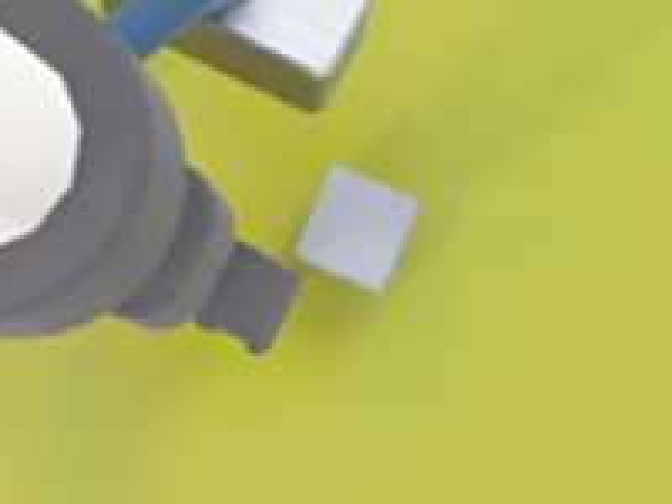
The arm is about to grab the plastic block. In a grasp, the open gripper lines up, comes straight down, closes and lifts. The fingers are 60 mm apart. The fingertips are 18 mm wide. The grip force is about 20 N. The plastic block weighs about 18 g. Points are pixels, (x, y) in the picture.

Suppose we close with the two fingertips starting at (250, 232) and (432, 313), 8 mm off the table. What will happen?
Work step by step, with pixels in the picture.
Way in: clear.
The fingers overlap it by 18 mm from their tips.
Width at the pads: 26 mm
Once gripped, the pads press on it head-on.
Weight: about 18 g
Center of mass: (359, 231), 12 mm horizontally from the middle of where it's gripped
The pads can hold that.
Answer: It's held firmly, and lifts cleanly.
